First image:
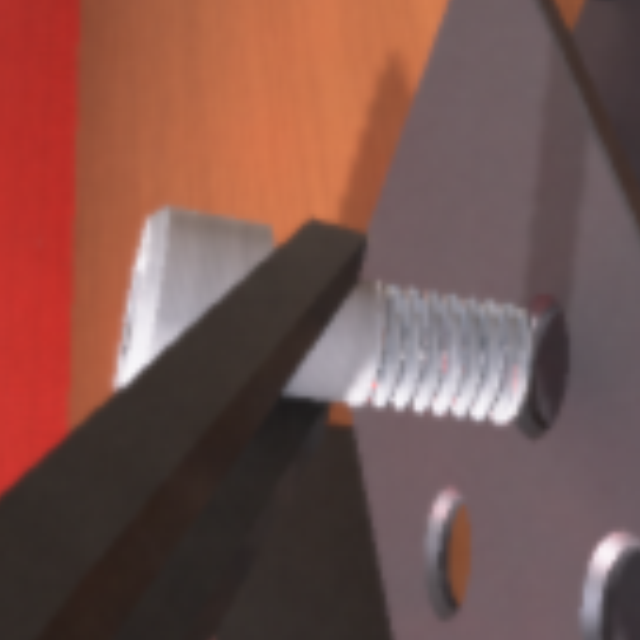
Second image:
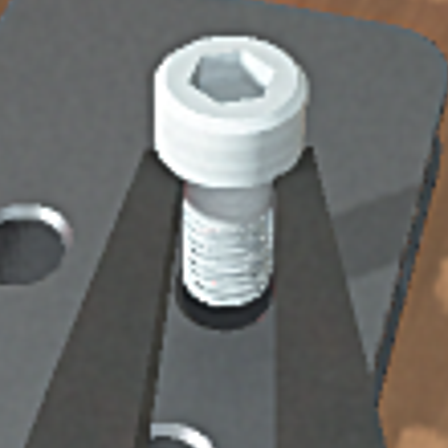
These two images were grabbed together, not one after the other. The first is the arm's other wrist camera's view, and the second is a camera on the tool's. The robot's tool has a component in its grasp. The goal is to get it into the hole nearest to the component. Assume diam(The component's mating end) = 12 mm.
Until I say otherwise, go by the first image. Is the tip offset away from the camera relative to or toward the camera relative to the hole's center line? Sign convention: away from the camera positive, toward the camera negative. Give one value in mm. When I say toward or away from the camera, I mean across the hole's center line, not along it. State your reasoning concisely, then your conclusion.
The first image: tip at [513, 364], hole at [537, 366]
The second image: tip at [226, 276], hole at [227, 287]
Let g be the gap along the axis, d the offset away from the first image's camera, and s the offset downward in the first image
s ≈ 0.0 mm
In the first image it looks 2.4 mm out along the axis: 0.92 g + 0.4 d = 2.4
In the second image it looks 0.0 mm across the axis (right is positive): -0.44 d - 0.9 s = 0.0
Solving: g = 2.6 mm, d = 0.0 mm
So: 0.0
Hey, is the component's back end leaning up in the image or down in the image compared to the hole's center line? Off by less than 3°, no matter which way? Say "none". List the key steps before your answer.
Tip at [513, 364]
30 mm back along its center line: [192, 316]
If it were straight, that would be at [192, 340]
The difference has a component of 23.9 px up in the image
At about 11.33 px/mm, that's 23.9 / 11.33 = 2.1 mm
Its back end leans asin(2.1 / 30) = 4° that way, so its tip points down in the image
So: Up
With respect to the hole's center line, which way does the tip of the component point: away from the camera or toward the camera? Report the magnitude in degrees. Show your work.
If it were straight, the component would be seen about 68° from end-on
It's seen about 71° from end-on
Its back end leans 71 - 68 = 3° away from the camera, so its tip points toward the camera
So: Toward, 3°
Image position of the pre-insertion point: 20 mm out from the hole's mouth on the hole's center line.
[336, 351]
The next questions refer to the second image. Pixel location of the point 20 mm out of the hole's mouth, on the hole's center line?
[224, 190]
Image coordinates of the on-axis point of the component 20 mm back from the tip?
[229, 167]
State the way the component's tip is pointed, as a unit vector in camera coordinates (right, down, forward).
[-0.06, 0.74, 0.67]
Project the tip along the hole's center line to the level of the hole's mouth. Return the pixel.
[227, 288]
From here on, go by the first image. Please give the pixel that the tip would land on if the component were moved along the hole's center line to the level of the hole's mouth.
[537, 366]
